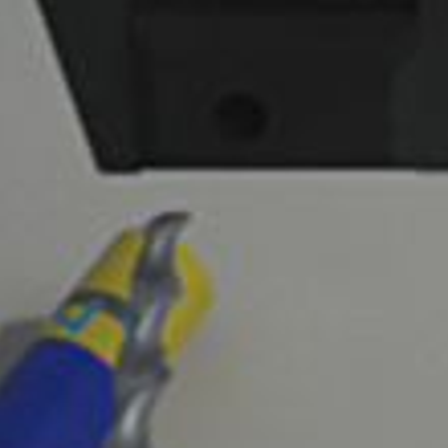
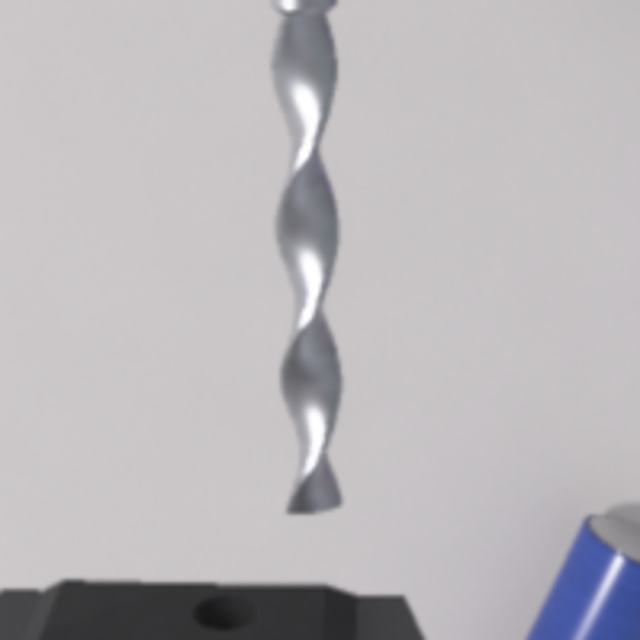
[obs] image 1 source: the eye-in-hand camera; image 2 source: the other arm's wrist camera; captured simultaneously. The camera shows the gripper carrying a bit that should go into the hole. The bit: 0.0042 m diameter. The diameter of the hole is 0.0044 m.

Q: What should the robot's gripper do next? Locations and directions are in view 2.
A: Shift the bit 6.4 mm left and 6.2 mm to the near side. Then guide it straight in.
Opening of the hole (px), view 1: (239, 118)
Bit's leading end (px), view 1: (166, 223)
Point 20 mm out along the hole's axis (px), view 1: (225, 260)
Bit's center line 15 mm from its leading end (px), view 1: (149, 336)
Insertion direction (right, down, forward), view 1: [-0.05, -0.45, 0.89]
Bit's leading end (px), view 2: (314, 507)
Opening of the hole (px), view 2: (225, 612)
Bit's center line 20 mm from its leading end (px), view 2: (307, 229)
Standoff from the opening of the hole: 4.5 mm
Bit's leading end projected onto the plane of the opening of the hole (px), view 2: (316, 563)
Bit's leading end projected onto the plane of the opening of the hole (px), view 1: (171, 193)
